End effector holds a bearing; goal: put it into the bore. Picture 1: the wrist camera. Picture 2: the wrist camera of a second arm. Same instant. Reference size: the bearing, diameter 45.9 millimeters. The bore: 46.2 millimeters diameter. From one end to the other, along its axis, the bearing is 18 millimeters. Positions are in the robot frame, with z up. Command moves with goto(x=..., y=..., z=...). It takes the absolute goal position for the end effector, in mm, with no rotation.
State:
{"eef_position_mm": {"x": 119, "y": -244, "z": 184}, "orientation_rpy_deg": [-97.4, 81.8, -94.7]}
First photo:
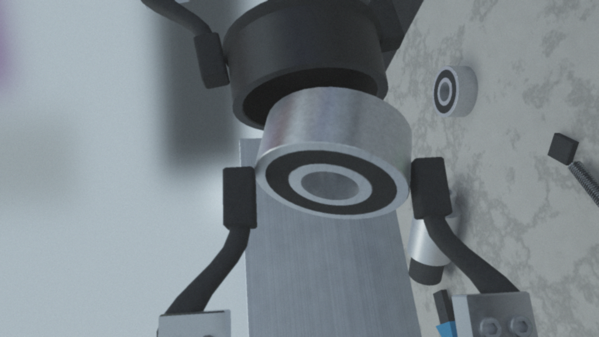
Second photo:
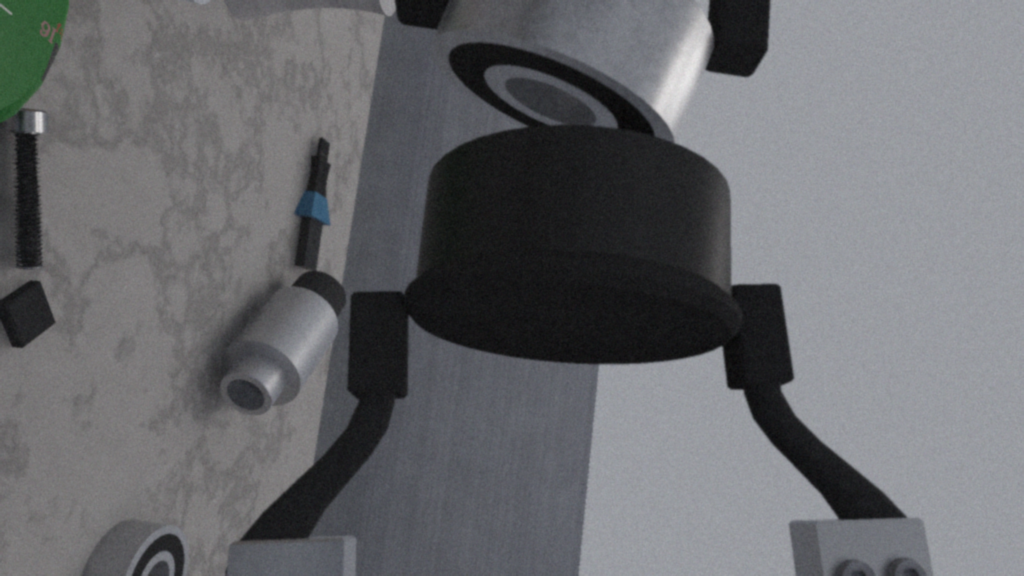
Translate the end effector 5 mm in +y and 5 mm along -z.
goto(x=119, y=-239, z=179)
